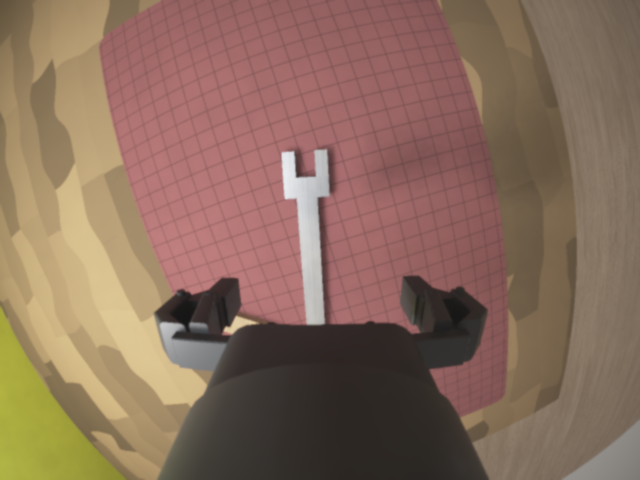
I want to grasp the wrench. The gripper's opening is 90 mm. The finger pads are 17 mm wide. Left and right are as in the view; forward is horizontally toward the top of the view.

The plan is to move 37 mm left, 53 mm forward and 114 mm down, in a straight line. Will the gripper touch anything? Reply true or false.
false
